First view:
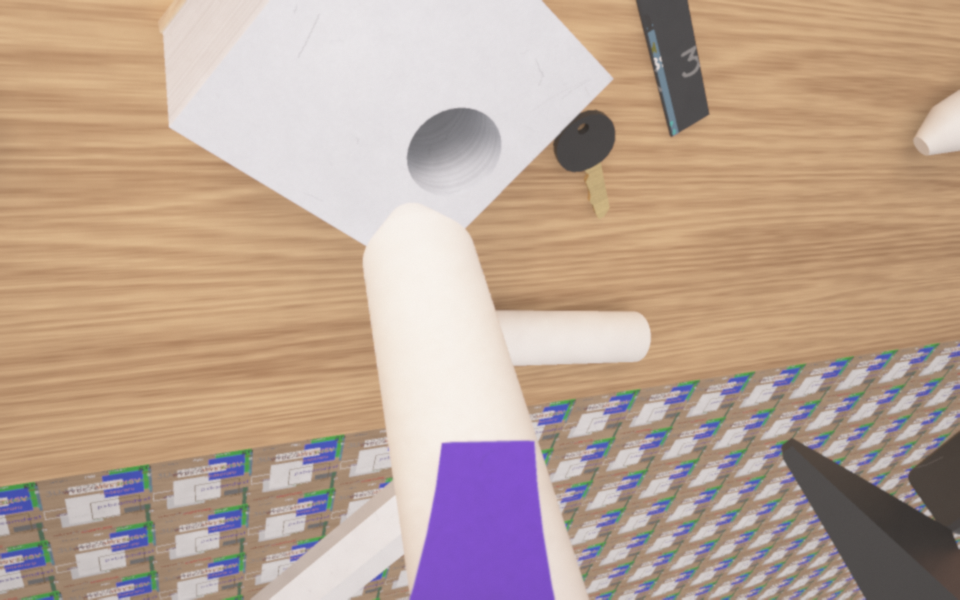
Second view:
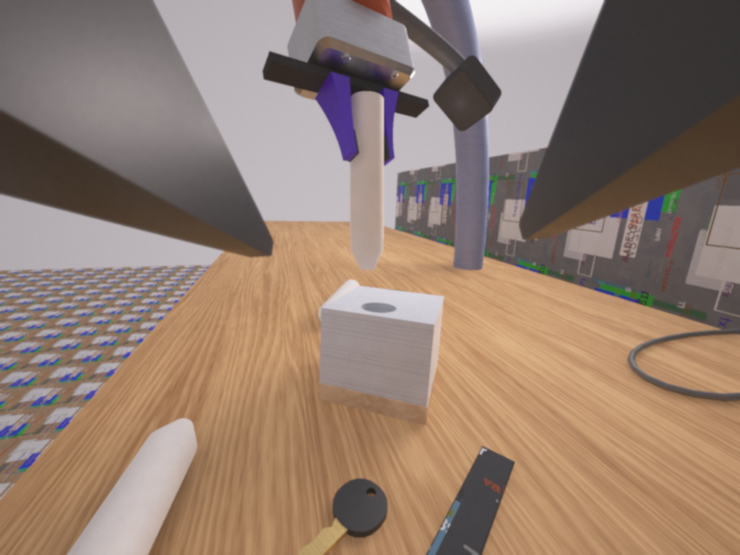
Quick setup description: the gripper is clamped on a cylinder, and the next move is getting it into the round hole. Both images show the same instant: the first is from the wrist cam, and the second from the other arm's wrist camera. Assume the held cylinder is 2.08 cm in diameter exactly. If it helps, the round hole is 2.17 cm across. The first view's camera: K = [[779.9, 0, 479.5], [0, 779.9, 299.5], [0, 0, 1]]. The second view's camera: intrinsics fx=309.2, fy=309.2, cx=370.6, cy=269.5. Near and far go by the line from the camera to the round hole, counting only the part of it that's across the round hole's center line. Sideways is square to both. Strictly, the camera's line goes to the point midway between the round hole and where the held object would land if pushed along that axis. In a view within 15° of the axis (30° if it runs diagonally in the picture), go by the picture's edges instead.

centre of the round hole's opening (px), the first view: (454, 153)
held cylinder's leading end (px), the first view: (410, 221)
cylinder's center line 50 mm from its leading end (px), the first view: (455, 414)
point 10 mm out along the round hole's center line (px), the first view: (468, 177)
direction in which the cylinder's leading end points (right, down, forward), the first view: [-0.20, -0.65, 0.74]
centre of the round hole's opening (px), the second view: (378, 307)
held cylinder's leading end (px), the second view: (366, 269)
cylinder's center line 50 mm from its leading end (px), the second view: (366, 188)
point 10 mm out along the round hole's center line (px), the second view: (379, 291)
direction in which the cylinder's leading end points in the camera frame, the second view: [0.00, 1.00, 0.06]
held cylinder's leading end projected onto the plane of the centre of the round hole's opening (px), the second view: (365, 300)
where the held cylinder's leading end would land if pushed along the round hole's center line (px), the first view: (386, 168)

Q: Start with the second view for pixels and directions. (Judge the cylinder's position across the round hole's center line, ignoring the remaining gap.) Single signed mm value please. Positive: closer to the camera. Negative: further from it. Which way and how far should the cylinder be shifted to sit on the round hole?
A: 12.8

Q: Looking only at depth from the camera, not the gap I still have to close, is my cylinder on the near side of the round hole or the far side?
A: It's on the far side.

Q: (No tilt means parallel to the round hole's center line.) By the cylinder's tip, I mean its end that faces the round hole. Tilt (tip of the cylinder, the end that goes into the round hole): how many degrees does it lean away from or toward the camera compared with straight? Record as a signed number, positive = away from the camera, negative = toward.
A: -6°

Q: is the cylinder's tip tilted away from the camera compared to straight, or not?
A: no

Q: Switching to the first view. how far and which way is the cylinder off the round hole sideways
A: 14.6 mm left

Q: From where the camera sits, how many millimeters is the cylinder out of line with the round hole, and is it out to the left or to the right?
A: 14.6 mm, to the left
